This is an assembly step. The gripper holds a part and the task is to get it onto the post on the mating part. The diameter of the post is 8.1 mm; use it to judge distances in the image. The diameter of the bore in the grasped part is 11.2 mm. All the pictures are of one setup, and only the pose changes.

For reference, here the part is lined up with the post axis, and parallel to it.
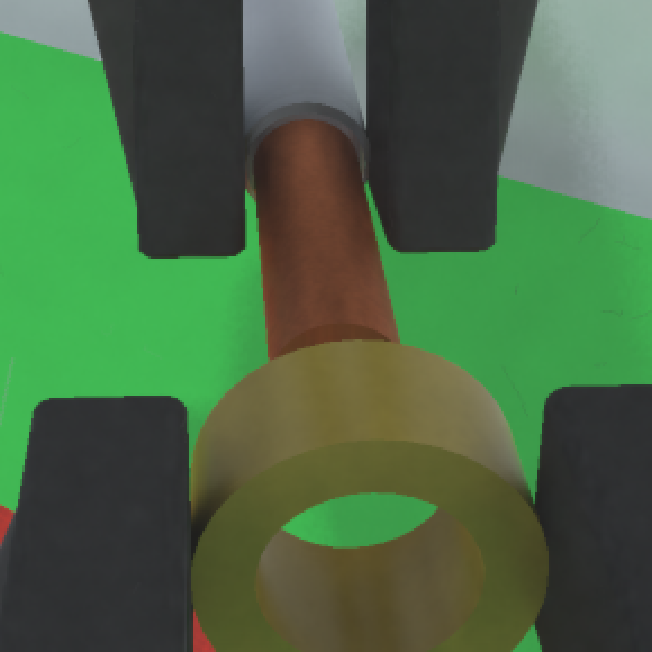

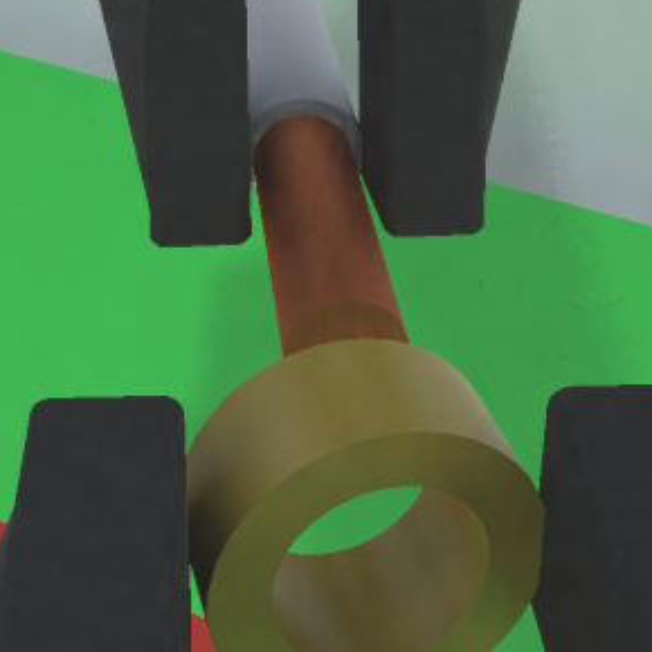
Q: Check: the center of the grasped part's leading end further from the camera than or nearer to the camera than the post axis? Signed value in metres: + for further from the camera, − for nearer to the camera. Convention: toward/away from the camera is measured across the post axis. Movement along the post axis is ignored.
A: -0.0028
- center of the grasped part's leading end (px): [334, 472]
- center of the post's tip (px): [346, 353]
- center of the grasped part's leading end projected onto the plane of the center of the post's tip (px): [307, 325]

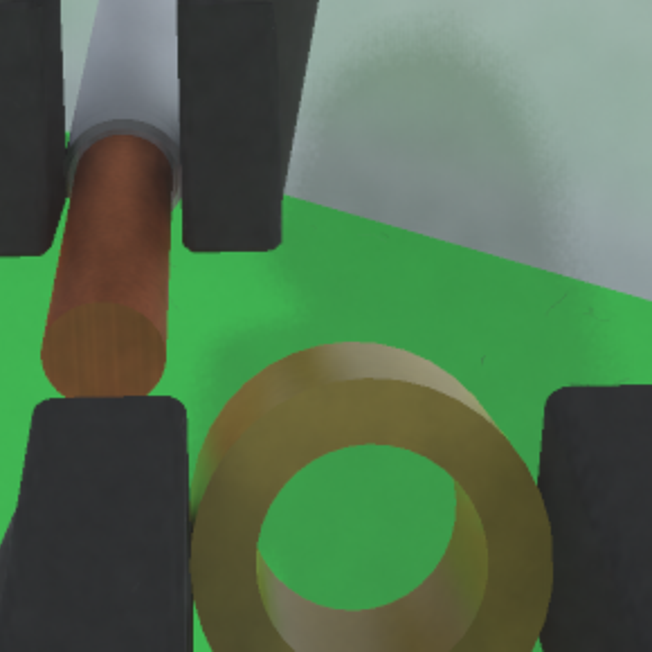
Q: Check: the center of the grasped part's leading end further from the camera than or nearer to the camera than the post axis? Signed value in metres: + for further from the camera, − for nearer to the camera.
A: -0.0006
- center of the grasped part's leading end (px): [352, 504]
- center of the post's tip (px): [103, 356]
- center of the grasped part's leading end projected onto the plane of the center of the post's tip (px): [326, 343]

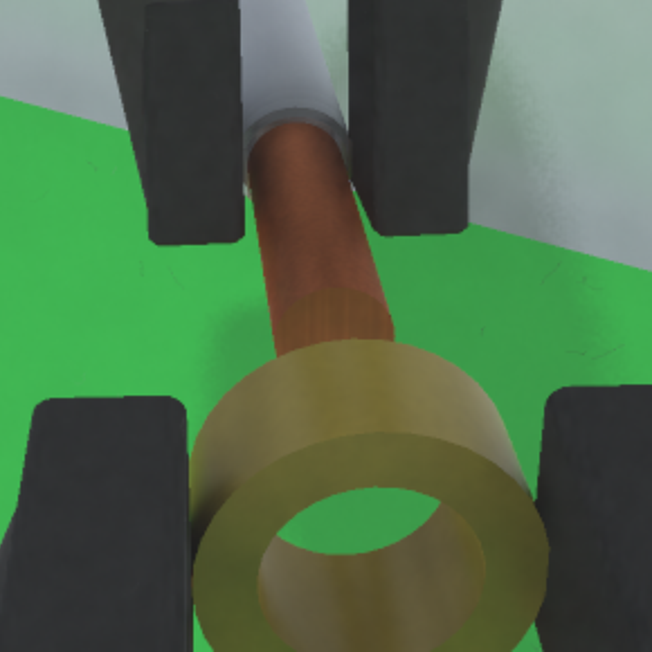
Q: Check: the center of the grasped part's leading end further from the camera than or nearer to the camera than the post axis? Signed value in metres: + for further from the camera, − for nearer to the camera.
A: -0.0034
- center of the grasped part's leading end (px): [348, 472]
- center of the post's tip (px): [334, 339]
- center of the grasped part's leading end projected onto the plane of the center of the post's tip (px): [312, 299]

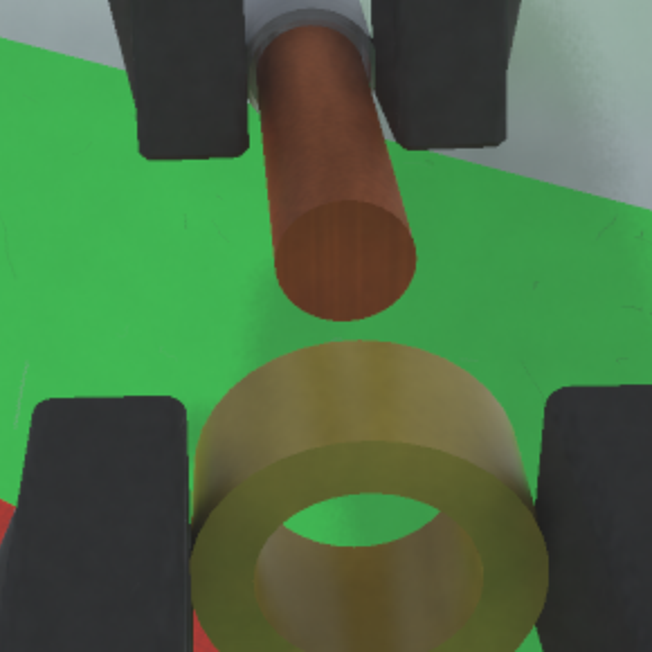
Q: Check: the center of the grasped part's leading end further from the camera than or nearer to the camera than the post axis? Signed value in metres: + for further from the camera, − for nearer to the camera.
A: 0.0080
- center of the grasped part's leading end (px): [355, 468]
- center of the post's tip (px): [345, 262]
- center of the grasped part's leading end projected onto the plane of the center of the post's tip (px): [341, 379]
